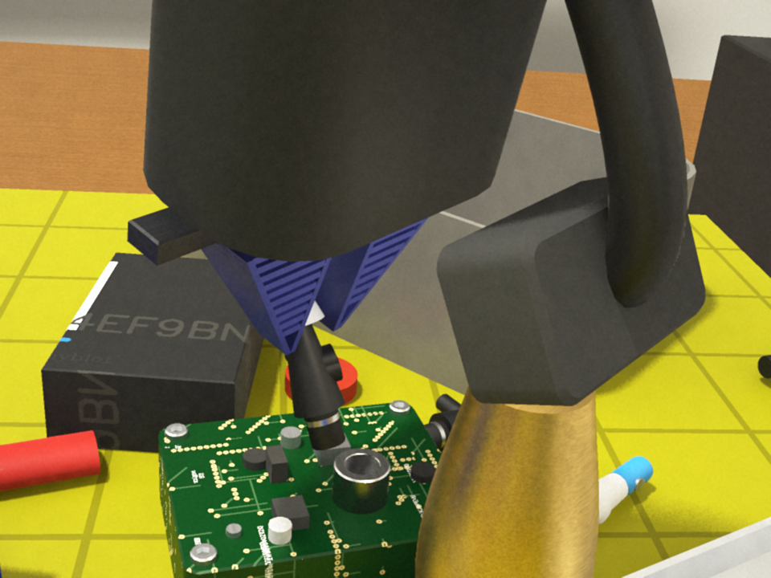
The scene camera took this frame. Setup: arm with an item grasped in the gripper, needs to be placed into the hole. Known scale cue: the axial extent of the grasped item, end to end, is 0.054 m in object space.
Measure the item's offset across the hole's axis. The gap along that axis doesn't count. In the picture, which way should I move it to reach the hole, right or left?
right
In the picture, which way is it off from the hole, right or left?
left
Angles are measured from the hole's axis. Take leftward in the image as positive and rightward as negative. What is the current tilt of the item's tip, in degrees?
-18.4°
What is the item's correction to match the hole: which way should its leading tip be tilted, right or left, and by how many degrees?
Left, 18.4 degrees
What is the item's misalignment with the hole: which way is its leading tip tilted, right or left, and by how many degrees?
Right, 18.4 degrees
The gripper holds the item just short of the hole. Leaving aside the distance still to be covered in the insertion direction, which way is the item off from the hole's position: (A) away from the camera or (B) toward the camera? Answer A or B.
B
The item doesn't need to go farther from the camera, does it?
Yes, it does.
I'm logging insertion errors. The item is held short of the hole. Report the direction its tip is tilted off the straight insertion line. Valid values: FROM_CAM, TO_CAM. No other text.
TO_CAM
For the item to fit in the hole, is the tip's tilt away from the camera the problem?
No
